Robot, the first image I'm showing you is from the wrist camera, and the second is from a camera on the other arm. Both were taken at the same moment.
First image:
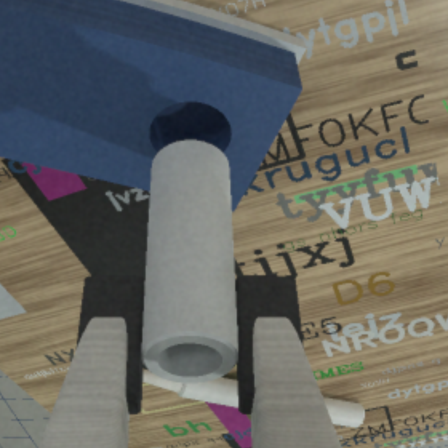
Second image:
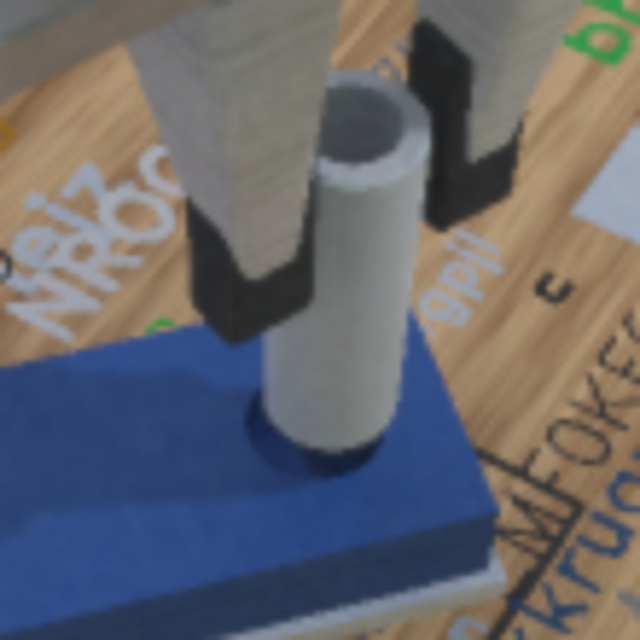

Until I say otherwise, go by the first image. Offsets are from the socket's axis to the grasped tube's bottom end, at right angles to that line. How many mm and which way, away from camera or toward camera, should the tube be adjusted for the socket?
2.6 mm toward the camera.

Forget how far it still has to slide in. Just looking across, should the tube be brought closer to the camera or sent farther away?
closer

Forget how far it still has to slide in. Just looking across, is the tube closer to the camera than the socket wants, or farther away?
farther away
